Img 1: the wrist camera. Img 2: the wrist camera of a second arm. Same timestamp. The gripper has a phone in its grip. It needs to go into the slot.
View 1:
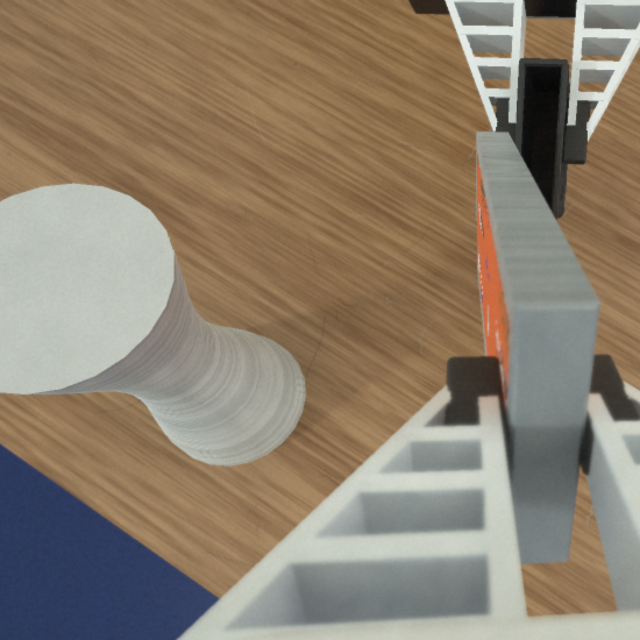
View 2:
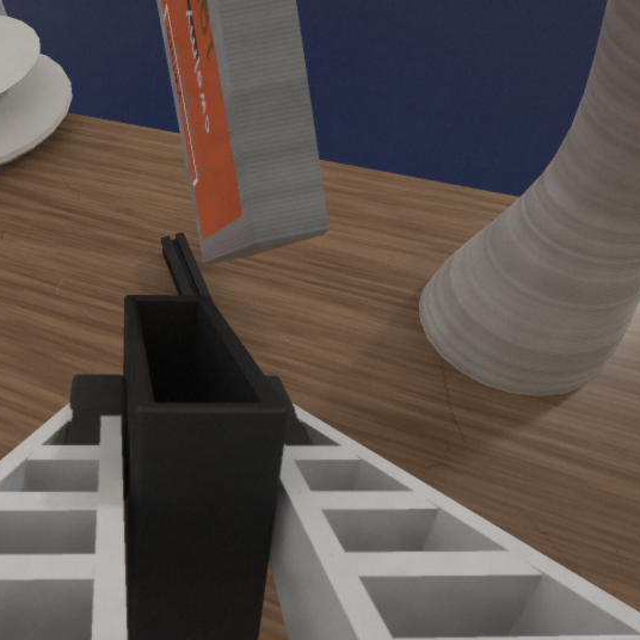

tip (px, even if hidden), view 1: (491, 203)
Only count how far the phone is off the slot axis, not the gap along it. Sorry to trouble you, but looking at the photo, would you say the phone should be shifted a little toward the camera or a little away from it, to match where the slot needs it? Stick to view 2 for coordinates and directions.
toward
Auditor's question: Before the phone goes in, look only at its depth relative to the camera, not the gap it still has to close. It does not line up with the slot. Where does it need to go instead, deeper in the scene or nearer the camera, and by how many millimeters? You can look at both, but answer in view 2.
Nearer the camera, 22.7 mm
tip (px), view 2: (252, 253)
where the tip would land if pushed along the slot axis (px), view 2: (247, 302)
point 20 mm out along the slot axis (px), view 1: (534, 138)
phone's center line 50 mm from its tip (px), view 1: (502, 255)
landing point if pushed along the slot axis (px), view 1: (495, 202)
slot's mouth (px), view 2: (183, 334)
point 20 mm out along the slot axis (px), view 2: (191, 192)
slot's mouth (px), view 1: (538, 143)
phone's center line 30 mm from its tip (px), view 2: (223, 76)
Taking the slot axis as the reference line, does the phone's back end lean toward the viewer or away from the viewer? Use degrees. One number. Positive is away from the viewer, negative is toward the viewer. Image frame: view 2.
11
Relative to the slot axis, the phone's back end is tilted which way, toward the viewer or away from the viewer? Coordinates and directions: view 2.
away
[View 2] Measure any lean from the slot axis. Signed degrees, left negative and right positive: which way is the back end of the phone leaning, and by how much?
-14°
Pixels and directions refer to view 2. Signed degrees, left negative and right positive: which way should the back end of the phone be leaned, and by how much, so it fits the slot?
+14°
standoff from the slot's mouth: 9.0 mm
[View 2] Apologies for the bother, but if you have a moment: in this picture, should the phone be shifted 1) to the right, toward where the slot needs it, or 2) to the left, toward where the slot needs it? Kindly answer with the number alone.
2
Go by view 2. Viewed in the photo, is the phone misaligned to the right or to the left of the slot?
Right
